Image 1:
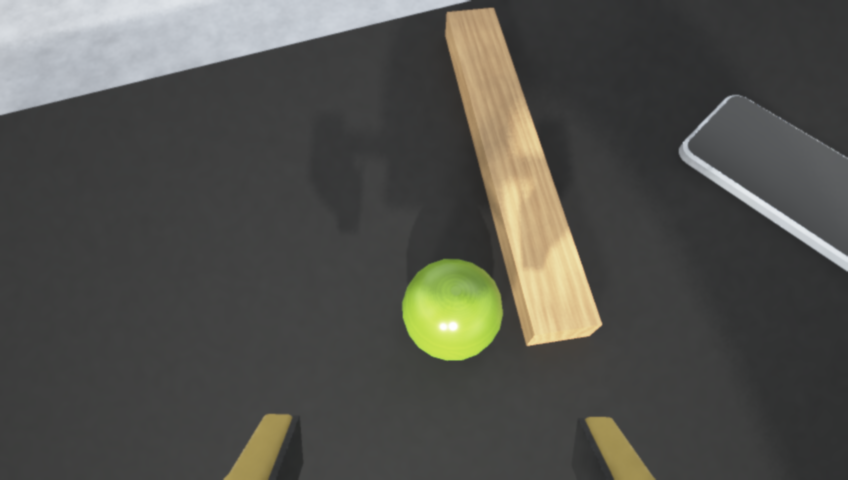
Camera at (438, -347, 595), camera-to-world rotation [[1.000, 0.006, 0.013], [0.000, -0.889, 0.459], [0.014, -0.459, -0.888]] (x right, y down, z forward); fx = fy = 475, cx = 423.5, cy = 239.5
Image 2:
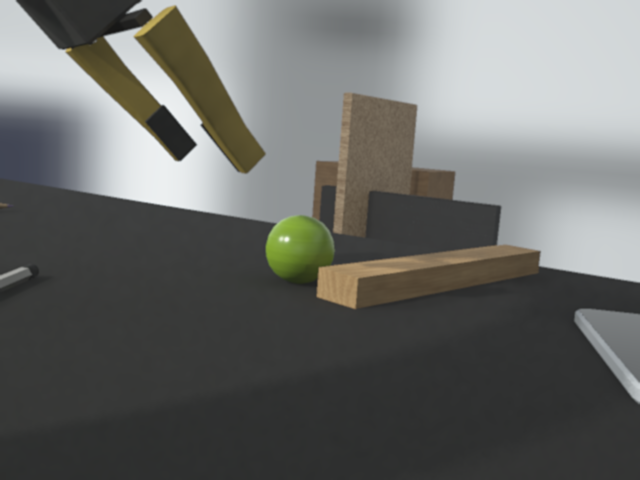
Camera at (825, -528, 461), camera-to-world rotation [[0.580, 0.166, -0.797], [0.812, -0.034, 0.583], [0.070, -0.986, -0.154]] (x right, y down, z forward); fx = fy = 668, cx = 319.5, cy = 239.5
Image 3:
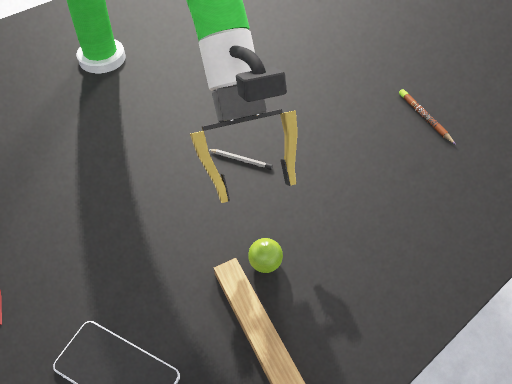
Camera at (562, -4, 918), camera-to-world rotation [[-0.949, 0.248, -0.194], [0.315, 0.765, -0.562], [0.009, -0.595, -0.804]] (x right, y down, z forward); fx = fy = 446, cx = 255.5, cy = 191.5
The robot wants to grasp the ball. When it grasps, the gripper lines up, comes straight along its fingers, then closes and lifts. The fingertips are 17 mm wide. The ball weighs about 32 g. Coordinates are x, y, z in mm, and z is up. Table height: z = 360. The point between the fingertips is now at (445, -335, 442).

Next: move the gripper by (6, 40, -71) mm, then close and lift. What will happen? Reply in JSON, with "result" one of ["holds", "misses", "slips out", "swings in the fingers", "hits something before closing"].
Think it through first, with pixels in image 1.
Open fingertips: (358, 360) and (530, 362)
Their height above the table: 11 mm
Way in: clear.
The fingers overlap it by 10 mm from their tips.
They meet a corner or a slope.
That's too steep for friction to hold.
Answer: {"result": "slips out"}

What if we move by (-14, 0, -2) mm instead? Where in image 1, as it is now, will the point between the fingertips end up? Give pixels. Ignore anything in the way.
(391, 440)
